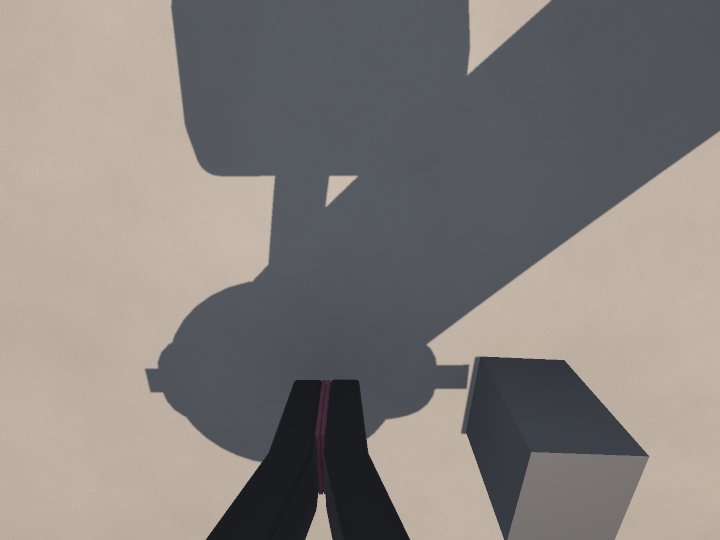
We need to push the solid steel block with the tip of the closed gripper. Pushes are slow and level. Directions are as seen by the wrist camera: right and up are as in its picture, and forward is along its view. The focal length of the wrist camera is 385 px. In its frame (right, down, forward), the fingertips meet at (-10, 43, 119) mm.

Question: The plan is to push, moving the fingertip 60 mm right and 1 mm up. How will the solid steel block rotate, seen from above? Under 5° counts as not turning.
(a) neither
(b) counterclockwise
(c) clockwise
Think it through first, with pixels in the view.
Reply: The push goes from (327, 407) to (520, 405).
In the view, it goes mostly right.
The center of mass is at (538, 441). Projected to the push's height, it's at (532, 430).
The push's line passes above the center of mass.
Pushing right, above the center of mass, turns it clockwise.
Answer: c
